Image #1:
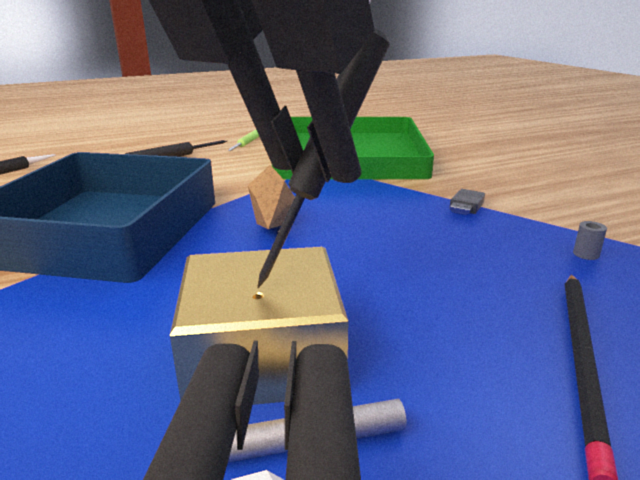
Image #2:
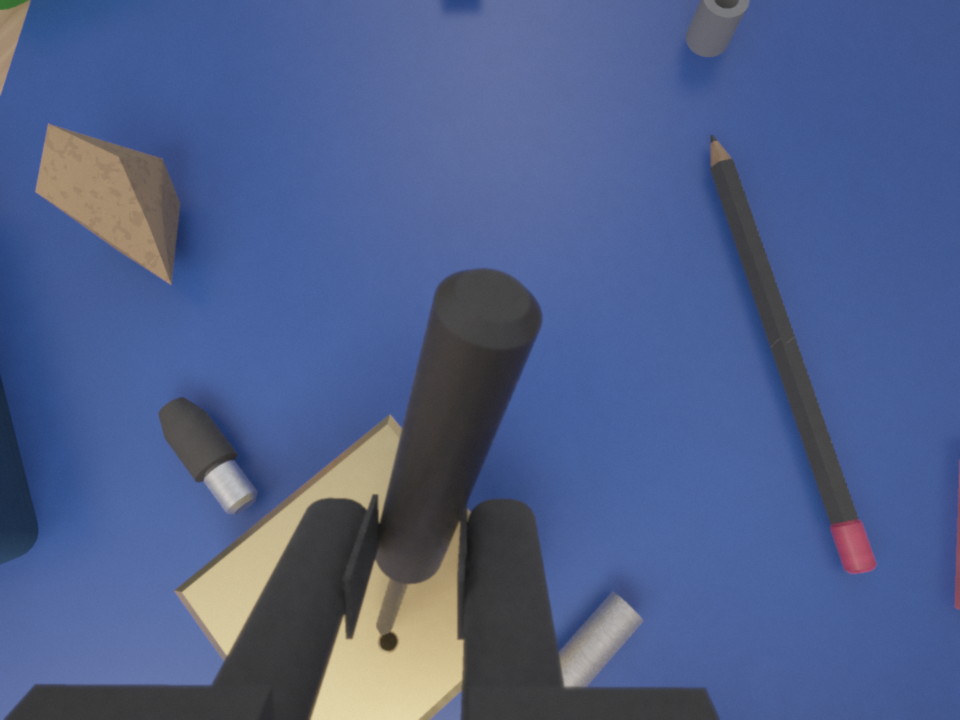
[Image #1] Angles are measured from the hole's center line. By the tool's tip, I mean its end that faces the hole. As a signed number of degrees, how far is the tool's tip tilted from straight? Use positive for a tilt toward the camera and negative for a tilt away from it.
+13°
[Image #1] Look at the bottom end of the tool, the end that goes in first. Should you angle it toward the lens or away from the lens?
away
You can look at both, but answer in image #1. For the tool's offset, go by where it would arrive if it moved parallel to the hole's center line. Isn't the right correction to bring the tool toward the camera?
Yes
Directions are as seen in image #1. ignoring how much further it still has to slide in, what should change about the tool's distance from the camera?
make it closer
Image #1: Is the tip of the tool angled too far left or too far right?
Too far left
